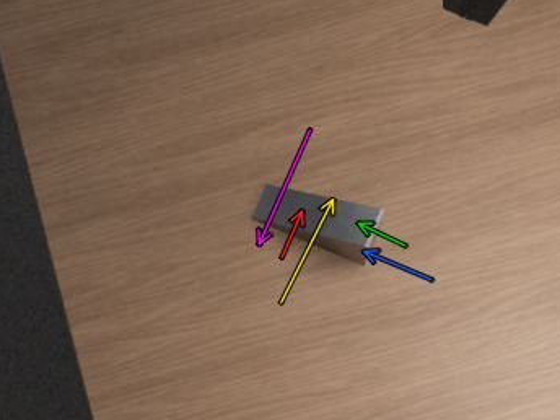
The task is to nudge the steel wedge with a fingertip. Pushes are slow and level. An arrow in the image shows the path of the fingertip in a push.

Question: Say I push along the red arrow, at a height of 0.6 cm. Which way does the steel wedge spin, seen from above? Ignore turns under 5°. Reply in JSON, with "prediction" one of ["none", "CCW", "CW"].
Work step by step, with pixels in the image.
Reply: The push goes from [281, 258] to [302, 211].
In the image, it goes mostly up.
The center of mass is at [331, 225].
The push's line passes left of the center of mass.
Pushing up, left of the center of mass, turns it clockwise.
Answer: {"prediction": "CW"}
